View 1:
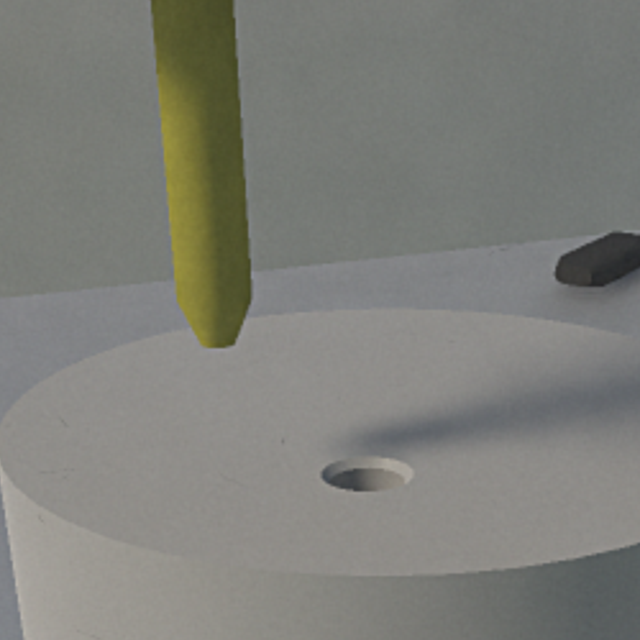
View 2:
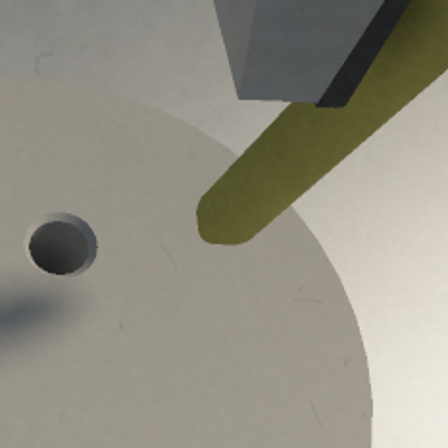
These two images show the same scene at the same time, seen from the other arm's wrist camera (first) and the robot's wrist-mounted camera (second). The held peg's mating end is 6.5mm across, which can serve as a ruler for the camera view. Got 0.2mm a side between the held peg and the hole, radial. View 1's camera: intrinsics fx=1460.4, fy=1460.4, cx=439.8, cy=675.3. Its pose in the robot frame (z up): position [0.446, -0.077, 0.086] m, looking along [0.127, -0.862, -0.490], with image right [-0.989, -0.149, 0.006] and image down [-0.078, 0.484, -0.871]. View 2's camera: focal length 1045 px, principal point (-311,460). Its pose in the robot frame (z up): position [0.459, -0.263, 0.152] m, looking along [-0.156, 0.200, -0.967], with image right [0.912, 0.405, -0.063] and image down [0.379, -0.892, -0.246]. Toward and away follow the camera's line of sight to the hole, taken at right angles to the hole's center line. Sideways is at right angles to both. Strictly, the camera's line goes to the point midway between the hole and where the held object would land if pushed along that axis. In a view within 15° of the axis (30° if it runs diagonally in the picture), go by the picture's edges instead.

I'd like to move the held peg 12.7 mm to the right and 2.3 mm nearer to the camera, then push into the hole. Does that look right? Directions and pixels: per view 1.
No. Swing the held peg's back end 3.1° nearer to the camera, pivoting on its tip. Then make that move, and slide it straight in.
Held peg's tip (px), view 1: (218,344)
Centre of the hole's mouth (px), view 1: (367,473)
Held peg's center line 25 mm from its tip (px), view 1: (194,30)
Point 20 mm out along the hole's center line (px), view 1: (362,249)
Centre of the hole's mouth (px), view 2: (60,244)
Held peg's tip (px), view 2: (213,230)
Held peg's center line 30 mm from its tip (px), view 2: (379,71)
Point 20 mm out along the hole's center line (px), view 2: (117,154)
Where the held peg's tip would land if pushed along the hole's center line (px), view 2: (170,276)
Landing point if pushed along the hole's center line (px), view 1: (226,469)
